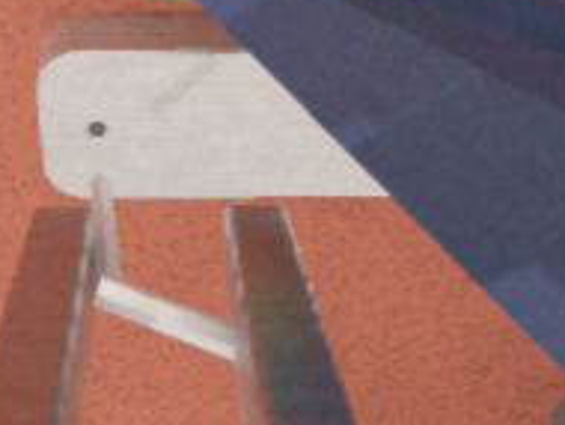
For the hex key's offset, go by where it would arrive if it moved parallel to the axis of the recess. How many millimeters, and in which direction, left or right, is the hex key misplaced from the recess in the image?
1 mm, right
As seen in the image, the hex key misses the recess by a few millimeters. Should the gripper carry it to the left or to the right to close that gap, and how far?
To the left, 1 mm
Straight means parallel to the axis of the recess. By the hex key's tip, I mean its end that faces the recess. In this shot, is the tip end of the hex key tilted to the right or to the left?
It's tilted to the left.
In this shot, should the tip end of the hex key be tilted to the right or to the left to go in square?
It should be tilted to the right.
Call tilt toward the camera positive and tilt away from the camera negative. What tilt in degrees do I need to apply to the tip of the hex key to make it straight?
+34°
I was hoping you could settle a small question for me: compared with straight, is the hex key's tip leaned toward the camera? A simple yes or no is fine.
No
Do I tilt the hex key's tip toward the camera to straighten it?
Yes.
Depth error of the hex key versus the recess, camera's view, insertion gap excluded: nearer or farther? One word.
nearer
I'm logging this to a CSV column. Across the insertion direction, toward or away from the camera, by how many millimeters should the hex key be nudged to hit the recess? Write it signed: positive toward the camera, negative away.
-3
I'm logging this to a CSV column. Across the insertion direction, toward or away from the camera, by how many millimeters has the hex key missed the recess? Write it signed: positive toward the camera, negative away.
3
